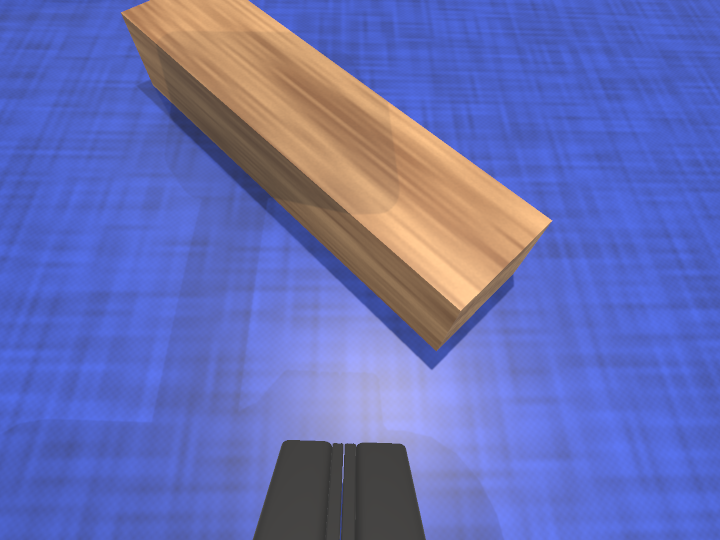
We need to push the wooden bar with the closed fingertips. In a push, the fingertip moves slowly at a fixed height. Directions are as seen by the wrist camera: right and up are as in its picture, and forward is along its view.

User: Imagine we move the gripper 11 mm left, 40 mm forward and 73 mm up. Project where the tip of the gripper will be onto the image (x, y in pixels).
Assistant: (311, 151)

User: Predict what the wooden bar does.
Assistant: It slides, and turns counterclockwise by about 15° (seen from above).
